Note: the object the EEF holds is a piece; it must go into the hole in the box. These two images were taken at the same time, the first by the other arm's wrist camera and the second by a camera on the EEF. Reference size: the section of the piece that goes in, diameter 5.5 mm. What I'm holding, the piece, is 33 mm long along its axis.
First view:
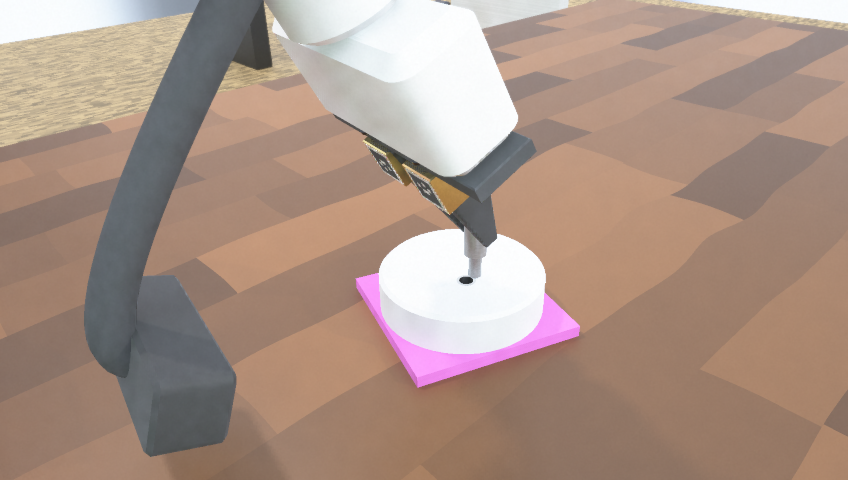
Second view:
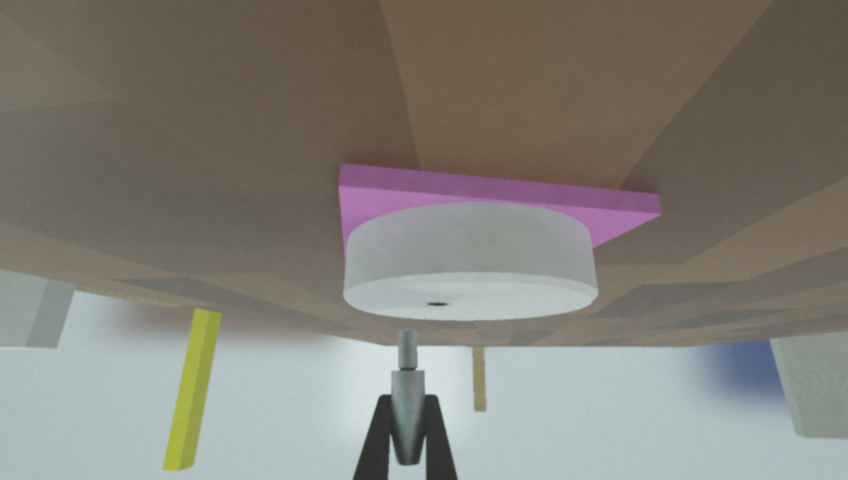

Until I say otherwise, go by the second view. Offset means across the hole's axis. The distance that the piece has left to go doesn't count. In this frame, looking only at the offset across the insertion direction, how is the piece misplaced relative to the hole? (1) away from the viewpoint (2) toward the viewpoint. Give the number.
2

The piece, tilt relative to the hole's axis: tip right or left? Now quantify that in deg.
left, 2°

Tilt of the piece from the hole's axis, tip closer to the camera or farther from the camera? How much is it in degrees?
closer, 1°

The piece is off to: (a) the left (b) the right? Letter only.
a

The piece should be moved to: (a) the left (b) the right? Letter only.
b
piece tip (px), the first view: (474,276)
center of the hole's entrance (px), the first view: (466,280)
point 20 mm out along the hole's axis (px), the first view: (466,240)
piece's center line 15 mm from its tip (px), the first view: (475,244)
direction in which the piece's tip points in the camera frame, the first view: [0.02, 0.88, 0.48]
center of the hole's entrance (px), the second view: (437,304)
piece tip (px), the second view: (407,329)
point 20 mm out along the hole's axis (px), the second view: (437,376)
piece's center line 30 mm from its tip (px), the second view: (408,447)
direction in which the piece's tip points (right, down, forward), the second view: [-0.02, -0.95, 0.30]
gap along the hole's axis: 7.5 mm
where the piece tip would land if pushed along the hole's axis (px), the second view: (408,302)
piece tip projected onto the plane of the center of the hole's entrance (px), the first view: (474,291)

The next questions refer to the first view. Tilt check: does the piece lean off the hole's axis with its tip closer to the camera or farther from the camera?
closer
